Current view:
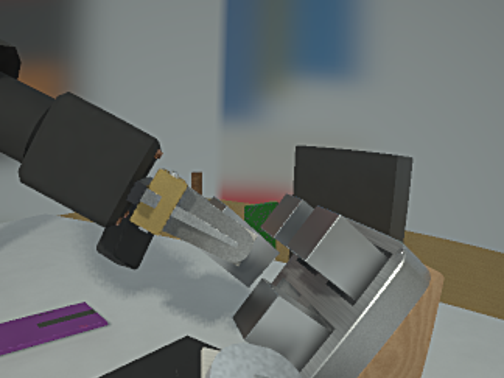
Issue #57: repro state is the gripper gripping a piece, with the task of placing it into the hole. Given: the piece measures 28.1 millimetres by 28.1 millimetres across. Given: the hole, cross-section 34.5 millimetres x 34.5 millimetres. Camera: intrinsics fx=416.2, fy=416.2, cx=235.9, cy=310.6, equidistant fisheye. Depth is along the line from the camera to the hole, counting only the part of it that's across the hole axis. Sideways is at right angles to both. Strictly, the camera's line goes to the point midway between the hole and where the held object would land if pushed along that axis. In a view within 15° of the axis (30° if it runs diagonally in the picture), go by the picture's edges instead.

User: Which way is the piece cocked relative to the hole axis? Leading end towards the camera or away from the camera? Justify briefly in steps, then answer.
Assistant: If it were straight, the piece would be seen about 67° from end-on
It's seen about 60° from end-on
Its tail end leans 67 - 60 = 7° towards the camera, so its leading end points away from the camera
So: away
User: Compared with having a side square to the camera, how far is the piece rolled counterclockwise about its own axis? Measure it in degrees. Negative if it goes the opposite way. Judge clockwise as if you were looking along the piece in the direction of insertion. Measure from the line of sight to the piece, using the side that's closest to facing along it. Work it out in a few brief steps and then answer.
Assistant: Across its leading end, its midline runs from (241, 279) to (271, 245)
Square to the camera, that would run from (241, 279) to (270, 245)
So it's rolled about 2° clockwise
So: -2
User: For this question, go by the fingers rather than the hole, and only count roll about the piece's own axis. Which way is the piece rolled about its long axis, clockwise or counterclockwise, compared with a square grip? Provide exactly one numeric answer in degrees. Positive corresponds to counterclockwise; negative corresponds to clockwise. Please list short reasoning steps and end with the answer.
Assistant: Across its leading end, its midline runs from (241, 279) to (271, 245)
Square in the fingers, that would run from (241, 279) to (271, 246)
So it's rolled about 1° counterclockwise
So: +1
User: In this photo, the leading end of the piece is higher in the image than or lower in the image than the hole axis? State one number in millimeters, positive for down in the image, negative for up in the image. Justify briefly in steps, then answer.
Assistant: Leading end at (256, 262), hole at (275, 306)
Gap along the axis ≈ 29.7 mm
Pushed straight in, it lands at (290, 286)
Its miss has a component of 24.0 px up in the image
Scale that way ≈ 1.52 px/mm
Offset = 24.0 / 1.52 = 15.8 mm
So: -15.8
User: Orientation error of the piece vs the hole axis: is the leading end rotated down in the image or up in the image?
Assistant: down
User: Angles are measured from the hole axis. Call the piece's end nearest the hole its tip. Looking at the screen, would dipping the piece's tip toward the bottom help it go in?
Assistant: No
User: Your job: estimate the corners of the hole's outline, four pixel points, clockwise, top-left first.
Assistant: (283, 277), (301, 294), (267, 337), (253, 316)
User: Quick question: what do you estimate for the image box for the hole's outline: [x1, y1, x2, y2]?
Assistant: [253, 277, 301, 337]
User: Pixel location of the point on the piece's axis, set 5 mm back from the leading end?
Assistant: (250, 258)
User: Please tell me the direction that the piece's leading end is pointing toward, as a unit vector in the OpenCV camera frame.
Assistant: [0.69, 0.51, 0.52]
